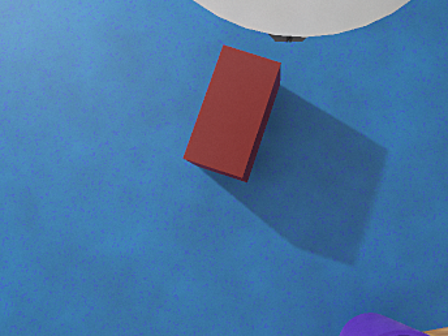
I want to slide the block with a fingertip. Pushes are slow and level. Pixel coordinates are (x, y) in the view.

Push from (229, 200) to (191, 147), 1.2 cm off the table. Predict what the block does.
It slides, and turns clockwise by about 20° (seen from above).
